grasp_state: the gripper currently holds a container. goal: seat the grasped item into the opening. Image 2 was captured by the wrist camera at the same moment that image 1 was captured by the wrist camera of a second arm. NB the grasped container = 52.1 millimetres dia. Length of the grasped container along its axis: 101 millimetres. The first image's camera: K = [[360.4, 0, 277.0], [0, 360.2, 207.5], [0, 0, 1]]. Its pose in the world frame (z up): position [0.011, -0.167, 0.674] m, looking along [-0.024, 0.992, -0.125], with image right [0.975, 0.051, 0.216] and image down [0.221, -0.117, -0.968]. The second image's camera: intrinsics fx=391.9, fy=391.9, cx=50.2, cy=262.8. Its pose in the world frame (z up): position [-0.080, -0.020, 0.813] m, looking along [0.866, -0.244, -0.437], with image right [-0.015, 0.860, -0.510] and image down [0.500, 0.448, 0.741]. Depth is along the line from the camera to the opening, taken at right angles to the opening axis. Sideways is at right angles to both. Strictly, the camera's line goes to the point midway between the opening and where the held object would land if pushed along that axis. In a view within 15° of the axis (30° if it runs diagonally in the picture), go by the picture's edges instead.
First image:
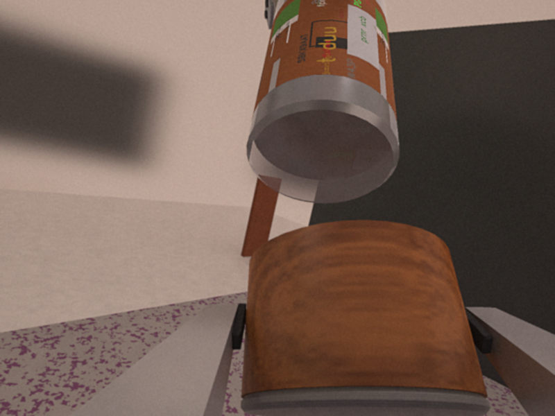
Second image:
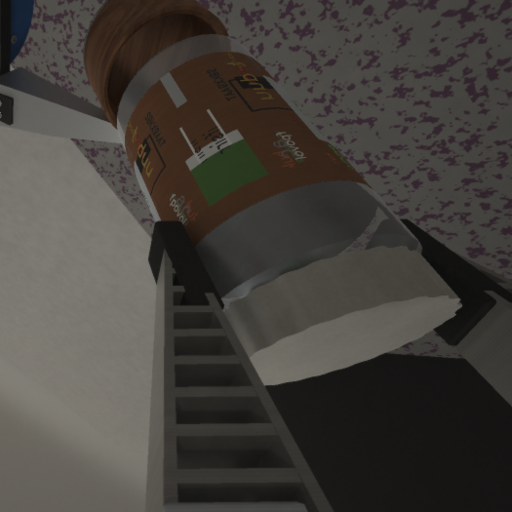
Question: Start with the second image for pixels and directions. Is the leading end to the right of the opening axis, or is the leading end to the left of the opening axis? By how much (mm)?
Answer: 0.2 mm left

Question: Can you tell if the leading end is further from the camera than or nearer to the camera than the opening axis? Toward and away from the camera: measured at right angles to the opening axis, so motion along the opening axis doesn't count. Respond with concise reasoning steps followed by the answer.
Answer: The second image: leading end at (181, 103), opening at (165, 81)
The first image: leading end at (320, 163), opening at (345, 268)
Let g be the gap along the axis, d the offset away from the second image's camera, and s the offset to the right in the second image
s ≈ -0.2 mm
In the second image it looks 10.5 mm out along the axis: 0.56 g + 0.83 d = 10.5
In the first image it looks 36.0 mm out along the axis: 0.92 g - 0.33 d - 0.19 s = 36.0
Solving: g = 35.1 mm, d = -11.0 mm
Answer: nearer

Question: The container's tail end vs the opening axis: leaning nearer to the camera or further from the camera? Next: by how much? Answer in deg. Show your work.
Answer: Leading end at (181, 103)
50 mm back along its center line: (239, 196)
If it were straight, that would be at (244, 184)
The difference has a component of 7.7 px further from the camera
At about 2.07 px/mm, that's 7.7 / 2.07 = 3.7 mm
Its tail end leans asin(3.7 / 50) = 4° that way, so its leading end points nearer to the camera
Answer: 4 degrees further

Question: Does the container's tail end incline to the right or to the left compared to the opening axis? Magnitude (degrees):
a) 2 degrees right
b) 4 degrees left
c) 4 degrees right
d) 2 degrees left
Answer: b
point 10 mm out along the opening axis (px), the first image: (342, 240)
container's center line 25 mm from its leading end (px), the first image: (323, 113)
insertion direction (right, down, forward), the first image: [-0.01, 0.84, -0.53]
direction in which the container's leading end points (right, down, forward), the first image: [-0.11, 0.83, -0.54]
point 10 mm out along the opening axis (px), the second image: (173, 91)
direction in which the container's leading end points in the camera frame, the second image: [-0.17, -0.81, 0.56]
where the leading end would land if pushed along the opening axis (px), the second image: (152, 64)
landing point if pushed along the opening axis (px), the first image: (326, 257)
